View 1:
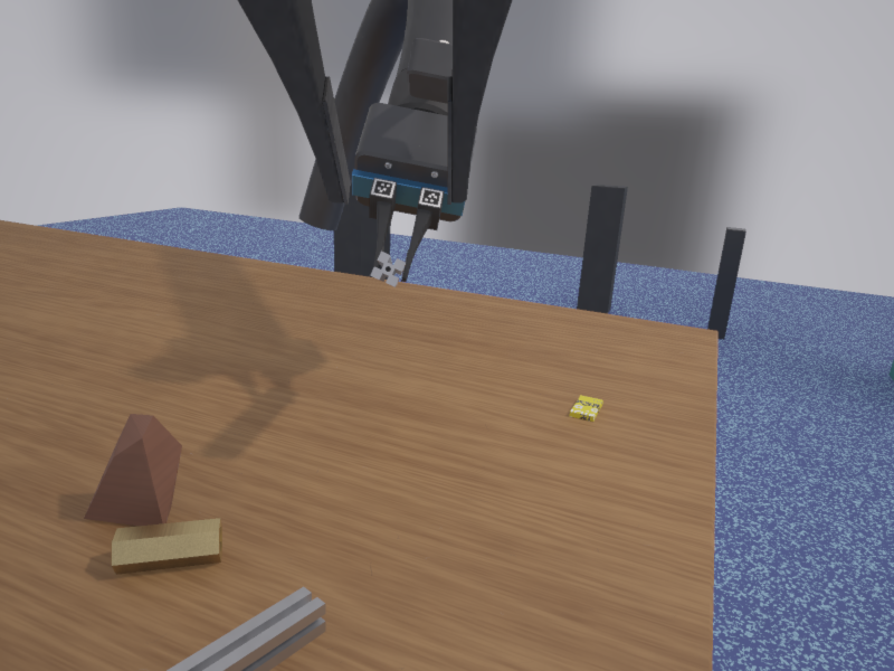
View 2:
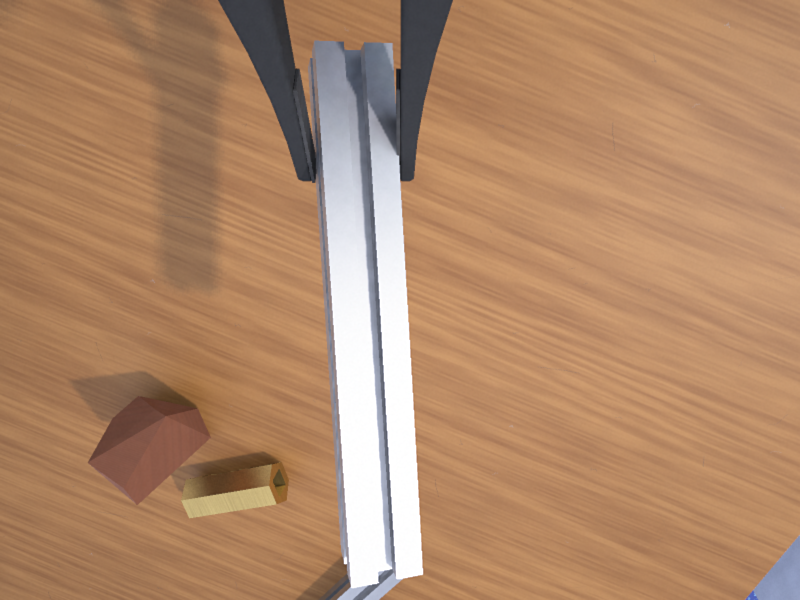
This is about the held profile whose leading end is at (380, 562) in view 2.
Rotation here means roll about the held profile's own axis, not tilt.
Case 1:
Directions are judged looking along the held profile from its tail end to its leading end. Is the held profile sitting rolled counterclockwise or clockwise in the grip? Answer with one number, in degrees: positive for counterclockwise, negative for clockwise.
13.9
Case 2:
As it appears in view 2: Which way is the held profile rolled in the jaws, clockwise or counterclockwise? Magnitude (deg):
13.9 degrees counterclockwise
